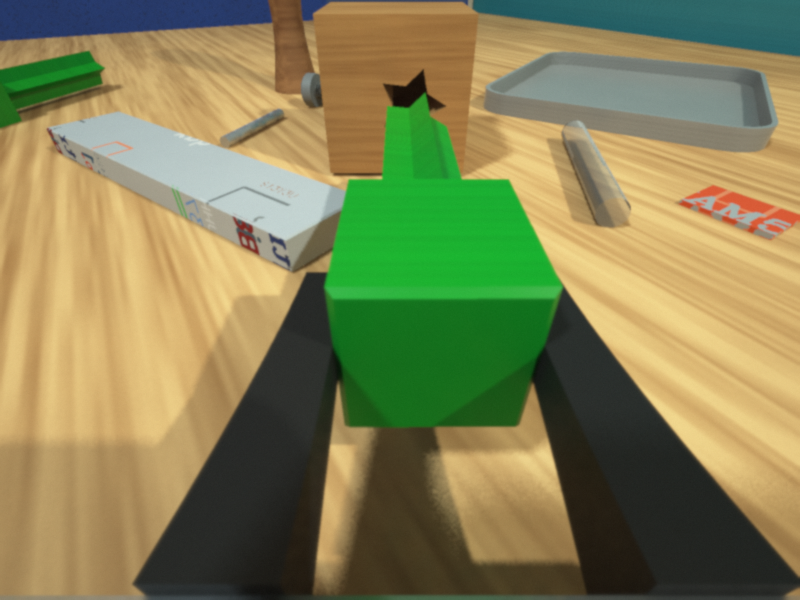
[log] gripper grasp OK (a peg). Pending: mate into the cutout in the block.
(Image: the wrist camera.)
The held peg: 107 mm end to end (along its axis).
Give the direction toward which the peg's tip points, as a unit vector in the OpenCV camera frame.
[0.00, -0.64, 0.77]
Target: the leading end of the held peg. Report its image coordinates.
(414, 126)
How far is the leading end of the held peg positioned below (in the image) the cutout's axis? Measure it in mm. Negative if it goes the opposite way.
-1.3
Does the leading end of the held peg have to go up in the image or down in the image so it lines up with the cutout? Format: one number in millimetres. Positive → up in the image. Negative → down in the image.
-1.3
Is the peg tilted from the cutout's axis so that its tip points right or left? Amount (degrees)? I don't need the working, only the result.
0.2° left
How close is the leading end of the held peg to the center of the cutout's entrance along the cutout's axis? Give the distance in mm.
Unclear from nearly end-on: probably 19 to 38 mm. A side view would help.
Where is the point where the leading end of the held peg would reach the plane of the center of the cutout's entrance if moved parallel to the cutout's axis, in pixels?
(411, 102)
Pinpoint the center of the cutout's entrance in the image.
(411, 106)
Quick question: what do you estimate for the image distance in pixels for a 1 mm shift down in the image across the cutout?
2.7
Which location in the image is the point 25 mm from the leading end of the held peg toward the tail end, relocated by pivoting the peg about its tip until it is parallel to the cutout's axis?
(416, 153)
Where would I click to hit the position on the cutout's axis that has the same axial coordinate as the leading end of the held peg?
(413, 130)
